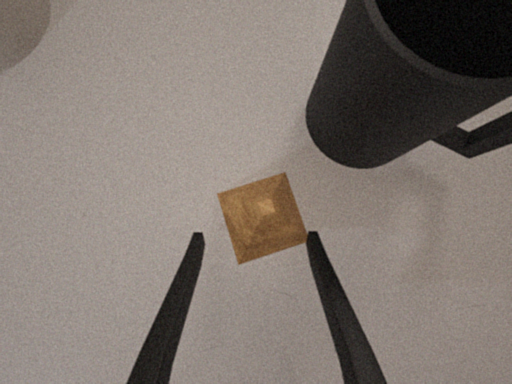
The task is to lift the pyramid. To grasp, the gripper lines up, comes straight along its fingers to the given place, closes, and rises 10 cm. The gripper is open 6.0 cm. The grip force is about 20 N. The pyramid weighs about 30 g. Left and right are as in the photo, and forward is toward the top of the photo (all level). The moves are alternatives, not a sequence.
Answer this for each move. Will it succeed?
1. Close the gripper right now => No
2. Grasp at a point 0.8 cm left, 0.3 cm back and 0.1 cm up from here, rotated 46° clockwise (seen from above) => No
